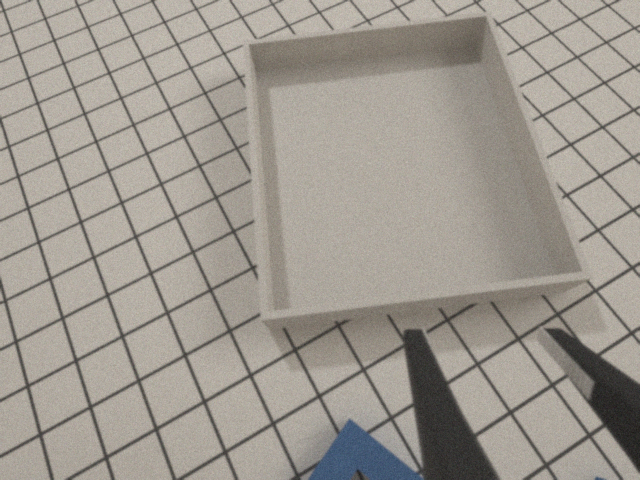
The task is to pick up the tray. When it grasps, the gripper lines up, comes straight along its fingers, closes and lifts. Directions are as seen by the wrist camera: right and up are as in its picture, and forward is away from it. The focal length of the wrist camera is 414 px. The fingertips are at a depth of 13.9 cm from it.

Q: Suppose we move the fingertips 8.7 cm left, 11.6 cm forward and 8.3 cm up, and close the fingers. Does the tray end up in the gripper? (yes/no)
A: yes
